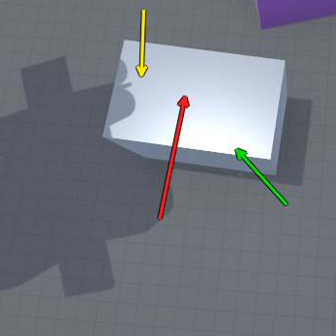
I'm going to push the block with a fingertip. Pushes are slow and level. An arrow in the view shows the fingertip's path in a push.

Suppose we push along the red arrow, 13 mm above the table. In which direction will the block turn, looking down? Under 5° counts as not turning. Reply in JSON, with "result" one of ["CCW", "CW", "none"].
{"result": "CW"}
